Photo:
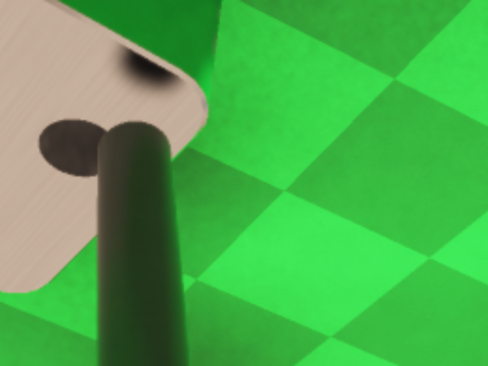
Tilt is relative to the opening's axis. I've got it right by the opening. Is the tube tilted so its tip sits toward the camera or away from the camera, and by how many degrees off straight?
Tip away from the camera, 13°
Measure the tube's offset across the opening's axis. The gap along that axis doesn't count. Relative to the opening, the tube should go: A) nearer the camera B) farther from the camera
B
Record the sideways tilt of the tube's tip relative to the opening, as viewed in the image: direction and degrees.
Left, 7°
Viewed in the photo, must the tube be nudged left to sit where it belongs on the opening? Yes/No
Yes
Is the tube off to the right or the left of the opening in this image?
The right
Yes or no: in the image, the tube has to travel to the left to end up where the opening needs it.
Yes
